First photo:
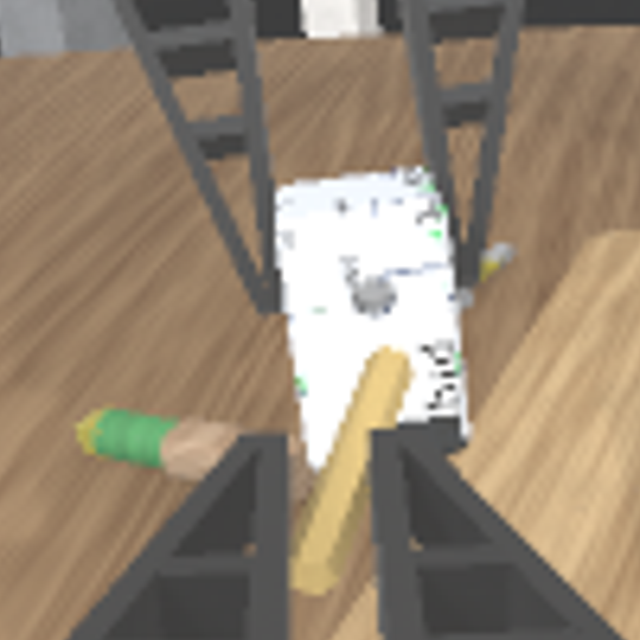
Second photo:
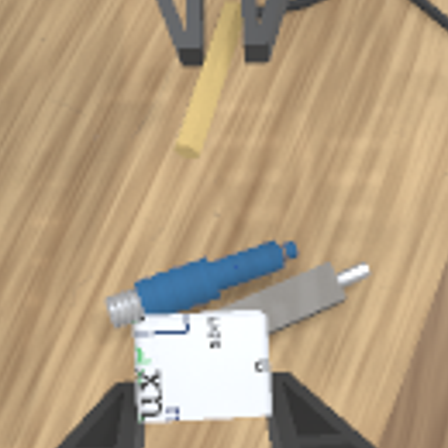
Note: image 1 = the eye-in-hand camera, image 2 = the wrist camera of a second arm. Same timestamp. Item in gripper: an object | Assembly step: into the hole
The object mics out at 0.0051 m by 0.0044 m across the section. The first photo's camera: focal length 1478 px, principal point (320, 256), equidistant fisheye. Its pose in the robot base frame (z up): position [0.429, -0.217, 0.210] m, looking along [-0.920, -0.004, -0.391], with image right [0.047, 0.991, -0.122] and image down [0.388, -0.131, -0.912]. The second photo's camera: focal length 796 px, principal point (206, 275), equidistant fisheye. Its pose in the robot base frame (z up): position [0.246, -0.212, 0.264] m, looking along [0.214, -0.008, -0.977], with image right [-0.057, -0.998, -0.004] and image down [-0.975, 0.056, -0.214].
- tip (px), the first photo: (391, 363)
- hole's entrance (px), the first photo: (374, 298)
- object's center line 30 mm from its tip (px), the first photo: (314, 560)
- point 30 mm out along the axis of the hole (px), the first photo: (395, 397)
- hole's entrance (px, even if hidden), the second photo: (196, 318)
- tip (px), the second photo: (186, 152)
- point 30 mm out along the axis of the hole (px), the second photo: (187, 143)
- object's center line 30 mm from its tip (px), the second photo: (232, 16)
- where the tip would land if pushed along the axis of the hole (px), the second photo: (195, 316)
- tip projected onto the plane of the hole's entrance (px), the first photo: (372, 276)
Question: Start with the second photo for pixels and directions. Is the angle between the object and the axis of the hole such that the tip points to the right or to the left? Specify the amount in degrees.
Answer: left, 19°
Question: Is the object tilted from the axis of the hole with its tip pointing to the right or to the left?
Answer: left
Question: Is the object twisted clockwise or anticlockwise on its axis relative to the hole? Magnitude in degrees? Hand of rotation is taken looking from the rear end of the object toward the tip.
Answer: Can't tell exactly from this view: probably between 13° clockwise and 25° anticlockwise. I'd look again from closer, or from another side.
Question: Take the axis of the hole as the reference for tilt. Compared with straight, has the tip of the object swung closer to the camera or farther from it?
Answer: closer
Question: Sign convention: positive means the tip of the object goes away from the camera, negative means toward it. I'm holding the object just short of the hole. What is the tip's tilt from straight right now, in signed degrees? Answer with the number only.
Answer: -12
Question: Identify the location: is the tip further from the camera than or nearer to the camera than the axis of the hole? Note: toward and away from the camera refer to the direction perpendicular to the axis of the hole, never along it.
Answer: nearer
